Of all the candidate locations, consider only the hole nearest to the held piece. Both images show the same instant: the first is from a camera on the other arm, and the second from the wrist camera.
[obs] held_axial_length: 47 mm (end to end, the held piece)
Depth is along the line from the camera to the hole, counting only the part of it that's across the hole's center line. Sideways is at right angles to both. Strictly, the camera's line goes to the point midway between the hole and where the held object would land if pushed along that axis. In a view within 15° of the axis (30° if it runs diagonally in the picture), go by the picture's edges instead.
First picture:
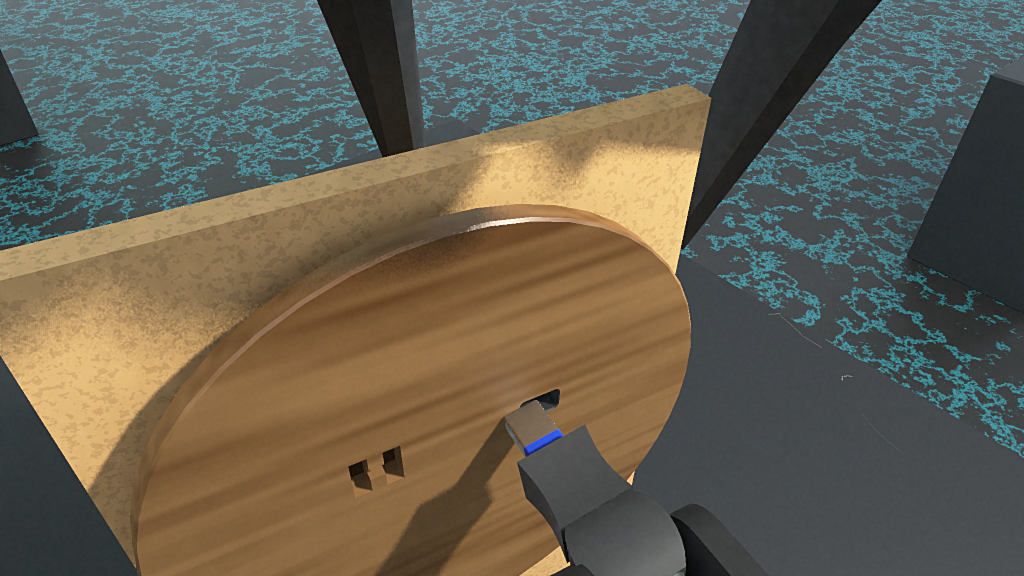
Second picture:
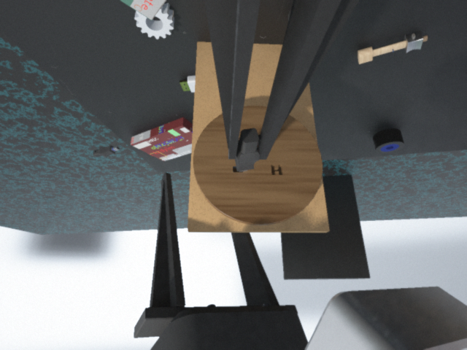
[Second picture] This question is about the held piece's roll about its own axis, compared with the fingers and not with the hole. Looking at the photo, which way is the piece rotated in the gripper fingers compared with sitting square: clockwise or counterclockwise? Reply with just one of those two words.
counterclockwise

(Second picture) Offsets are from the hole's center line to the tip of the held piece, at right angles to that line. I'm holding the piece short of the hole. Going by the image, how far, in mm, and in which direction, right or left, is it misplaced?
3 mm, right

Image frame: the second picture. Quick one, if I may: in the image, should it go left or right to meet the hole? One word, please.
left

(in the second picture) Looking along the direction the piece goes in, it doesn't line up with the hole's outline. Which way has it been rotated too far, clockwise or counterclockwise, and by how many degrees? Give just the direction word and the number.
counterclockwise 10

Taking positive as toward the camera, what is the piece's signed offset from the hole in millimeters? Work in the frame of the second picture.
-1 mm
